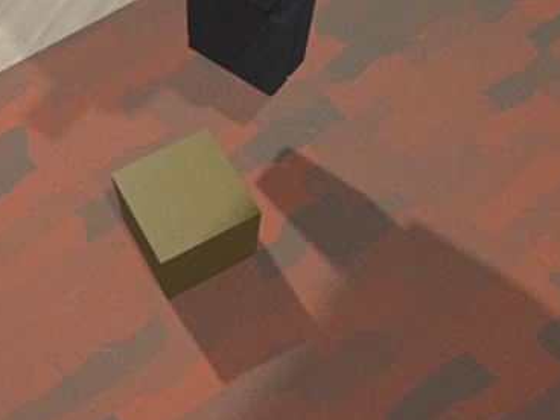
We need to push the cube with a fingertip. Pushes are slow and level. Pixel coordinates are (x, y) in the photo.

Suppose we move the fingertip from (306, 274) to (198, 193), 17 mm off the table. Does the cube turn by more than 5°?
Yes
